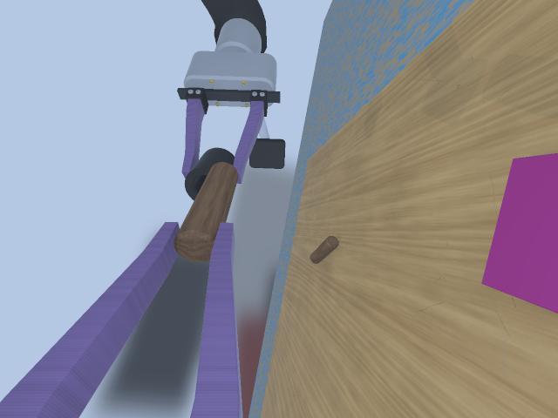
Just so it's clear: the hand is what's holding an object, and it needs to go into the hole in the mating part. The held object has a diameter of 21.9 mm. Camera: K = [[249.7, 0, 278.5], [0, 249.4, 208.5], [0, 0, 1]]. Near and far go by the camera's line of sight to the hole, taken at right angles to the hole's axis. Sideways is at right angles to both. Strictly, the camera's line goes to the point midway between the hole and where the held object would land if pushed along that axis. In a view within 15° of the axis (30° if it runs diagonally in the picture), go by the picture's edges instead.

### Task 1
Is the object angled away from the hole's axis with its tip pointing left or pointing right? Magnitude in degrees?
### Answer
2.4° left

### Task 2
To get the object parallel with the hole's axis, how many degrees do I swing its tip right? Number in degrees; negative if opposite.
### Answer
2.4

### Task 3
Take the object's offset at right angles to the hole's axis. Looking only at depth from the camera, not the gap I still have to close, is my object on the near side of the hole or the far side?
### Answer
It's on the near side.

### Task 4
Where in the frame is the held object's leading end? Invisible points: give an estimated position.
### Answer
(224, 174)

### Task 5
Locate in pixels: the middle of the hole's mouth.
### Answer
(207, 188)

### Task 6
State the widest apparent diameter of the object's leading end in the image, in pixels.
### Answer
24

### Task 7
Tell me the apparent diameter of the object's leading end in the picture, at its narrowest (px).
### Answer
20

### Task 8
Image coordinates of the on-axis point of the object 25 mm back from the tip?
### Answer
(218, 190)

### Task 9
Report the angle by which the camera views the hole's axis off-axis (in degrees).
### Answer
33.2

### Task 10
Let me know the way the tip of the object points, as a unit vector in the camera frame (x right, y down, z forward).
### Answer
[-0.01, -0.56, 0.83]

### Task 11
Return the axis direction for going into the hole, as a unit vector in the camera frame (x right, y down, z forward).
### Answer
[0.03, -0.55, 0.84]

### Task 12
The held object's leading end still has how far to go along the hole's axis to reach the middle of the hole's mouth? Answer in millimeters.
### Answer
7.3 mm
